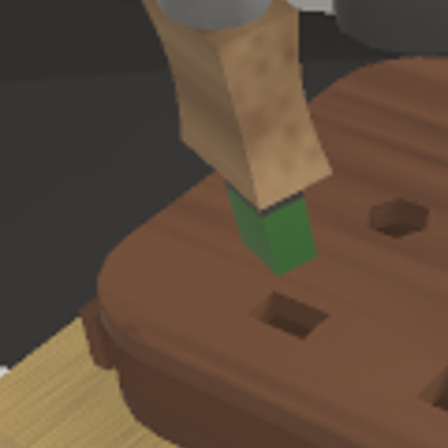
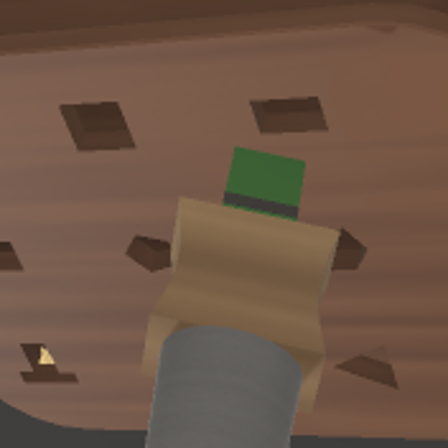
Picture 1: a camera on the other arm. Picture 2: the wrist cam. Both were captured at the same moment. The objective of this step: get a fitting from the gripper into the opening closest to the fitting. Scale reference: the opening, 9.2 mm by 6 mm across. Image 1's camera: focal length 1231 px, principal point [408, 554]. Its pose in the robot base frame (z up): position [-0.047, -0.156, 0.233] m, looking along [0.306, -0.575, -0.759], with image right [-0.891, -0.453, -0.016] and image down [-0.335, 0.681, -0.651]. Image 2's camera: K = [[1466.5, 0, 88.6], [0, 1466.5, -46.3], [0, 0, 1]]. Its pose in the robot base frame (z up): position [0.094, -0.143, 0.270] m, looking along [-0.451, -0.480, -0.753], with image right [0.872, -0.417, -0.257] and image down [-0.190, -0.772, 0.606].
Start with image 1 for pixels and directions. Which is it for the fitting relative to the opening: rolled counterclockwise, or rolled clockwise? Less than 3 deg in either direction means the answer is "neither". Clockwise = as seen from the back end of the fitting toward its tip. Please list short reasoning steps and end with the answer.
Across its tip, its midline runs from [261, 260] to [298, 241]
Matched to the opening, that would run from [266, 263] to [292, 238]
So it's rolled about 22° clockwise
So: clockwise
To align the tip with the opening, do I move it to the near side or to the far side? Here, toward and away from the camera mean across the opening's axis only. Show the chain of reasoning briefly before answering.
Image 1: tip at [279, 251], opening at [288, 314]
Image 2: tip at [267, 169], opening at [288, 115]
Let g be the gap along the axis, d the offset away from image 1's camera, and s the offset to the right in image 1
s ≈ -0.1 mm
In image 1 it looks 7.7 mm out along the axis: 0.79 g + 0.62 d = 7.7
In image 2 it looks -1.2 mm across the axis (right is positive): 0.9 d - 0.43 s = -1.2
Solving: g = 10.8 mm, d = -1.4 mm
So: far side
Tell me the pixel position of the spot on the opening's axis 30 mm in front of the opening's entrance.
[263, 99]
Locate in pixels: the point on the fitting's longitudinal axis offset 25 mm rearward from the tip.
[230, 62]
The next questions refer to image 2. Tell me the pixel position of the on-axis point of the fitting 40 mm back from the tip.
[220, 420]
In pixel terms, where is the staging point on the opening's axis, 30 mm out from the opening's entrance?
[248, 295]
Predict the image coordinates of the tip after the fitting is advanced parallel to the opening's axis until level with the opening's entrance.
[280, 110]
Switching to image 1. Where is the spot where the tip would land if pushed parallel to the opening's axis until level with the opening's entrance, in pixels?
[287, 321]
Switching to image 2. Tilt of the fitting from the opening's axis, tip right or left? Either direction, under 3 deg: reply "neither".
neither
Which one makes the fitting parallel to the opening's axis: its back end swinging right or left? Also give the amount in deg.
left, 2 deg
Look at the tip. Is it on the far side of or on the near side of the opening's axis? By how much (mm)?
near side, 0.7 mm
